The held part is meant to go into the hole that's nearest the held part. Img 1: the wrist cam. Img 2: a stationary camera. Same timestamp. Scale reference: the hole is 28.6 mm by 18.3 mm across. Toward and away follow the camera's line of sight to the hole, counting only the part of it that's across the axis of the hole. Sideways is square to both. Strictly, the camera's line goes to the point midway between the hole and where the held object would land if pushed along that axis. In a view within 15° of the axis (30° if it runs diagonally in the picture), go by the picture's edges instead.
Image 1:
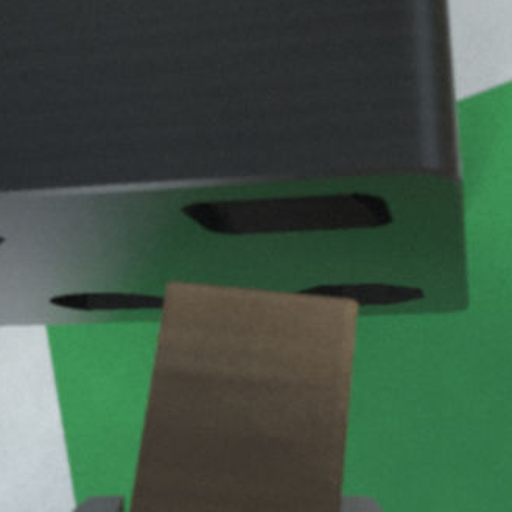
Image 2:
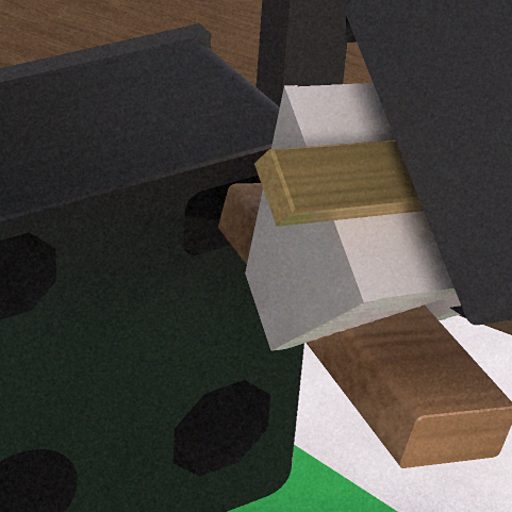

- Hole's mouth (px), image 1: (289, 215)
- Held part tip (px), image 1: (264, 296)
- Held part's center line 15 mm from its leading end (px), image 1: (249, 425)
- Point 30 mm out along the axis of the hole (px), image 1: (286, 442)
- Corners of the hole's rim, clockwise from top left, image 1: (171, 203), (382, 191), (396, 226), (214, 236)
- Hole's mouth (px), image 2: (236, 212)
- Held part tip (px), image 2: (266, 205)
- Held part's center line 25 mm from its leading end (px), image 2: (318, 267)
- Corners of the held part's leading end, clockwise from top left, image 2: (228, 183), (316, 181), (302, 226), (216, 229)
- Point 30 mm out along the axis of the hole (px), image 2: (306, 281)
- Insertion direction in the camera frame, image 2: [-0.45, -0.47, 0.76]
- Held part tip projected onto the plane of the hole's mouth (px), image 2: (236, 177)
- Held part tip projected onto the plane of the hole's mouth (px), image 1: (267, 195)
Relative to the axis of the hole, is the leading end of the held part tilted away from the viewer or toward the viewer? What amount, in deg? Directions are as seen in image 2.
Away, 4°
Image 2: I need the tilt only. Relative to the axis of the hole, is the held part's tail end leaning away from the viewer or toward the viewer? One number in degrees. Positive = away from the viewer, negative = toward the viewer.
-4
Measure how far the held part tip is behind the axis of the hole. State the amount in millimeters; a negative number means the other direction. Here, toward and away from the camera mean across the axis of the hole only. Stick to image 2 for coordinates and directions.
-8.3
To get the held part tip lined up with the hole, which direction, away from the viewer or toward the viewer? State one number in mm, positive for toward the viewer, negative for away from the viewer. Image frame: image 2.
-8.3
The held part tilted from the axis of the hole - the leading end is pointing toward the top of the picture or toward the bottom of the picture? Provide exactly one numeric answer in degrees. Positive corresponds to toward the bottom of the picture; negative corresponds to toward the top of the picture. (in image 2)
-5
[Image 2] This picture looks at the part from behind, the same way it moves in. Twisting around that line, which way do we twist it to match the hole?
Counterclockwise.
